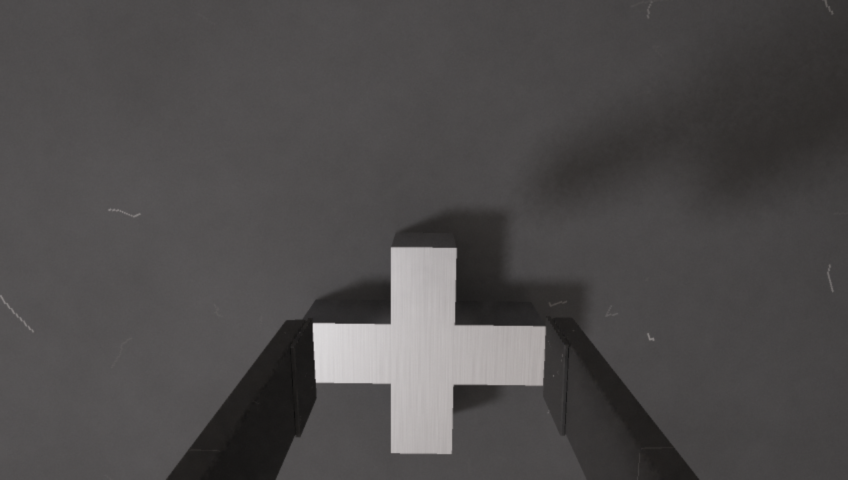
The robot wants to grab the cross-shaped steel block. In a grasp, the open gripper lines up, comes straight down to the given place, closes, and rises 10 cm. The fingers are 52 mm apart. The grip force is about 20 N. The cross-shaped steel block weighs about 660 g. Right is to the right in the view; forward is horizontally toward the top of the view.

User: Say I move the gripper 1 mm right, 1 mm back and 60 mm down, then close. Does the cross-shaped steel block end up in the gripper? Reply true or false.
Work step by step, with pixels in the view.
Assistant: Open fingertips: (354, 287) and (509, 286)
Their height above the table: 30 mm
Way in: clear.
Between the pads: nothing. They close 2 mm short of it.
Answer: false
